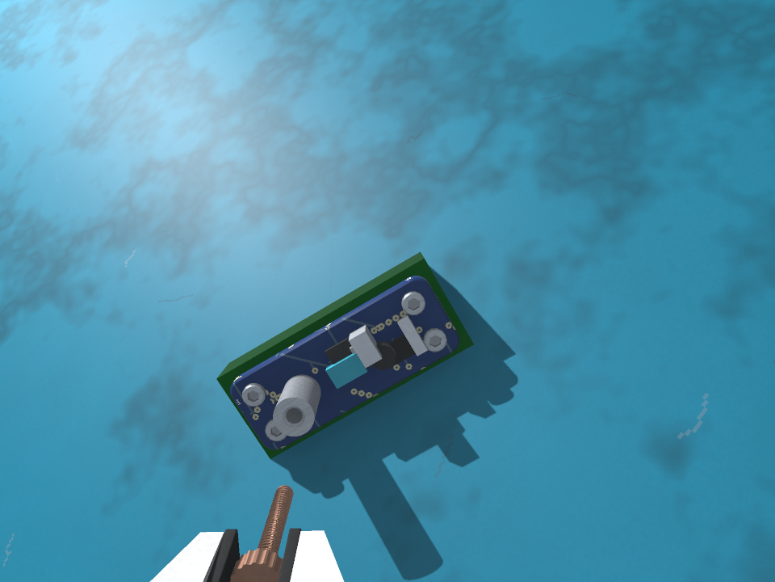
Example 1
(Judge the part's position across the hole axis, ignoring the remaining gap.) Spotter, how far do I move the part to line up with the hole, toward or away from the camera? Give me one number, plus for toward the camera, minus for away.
-1 mm
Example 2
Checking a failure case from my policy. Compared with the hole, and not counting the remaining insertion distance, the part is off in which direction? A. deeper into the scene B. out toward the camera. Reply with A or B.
B
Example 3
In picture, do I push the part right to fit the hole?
No
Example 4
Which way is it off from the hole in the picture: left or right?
Right
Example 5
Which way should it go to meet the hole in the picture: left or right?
Left
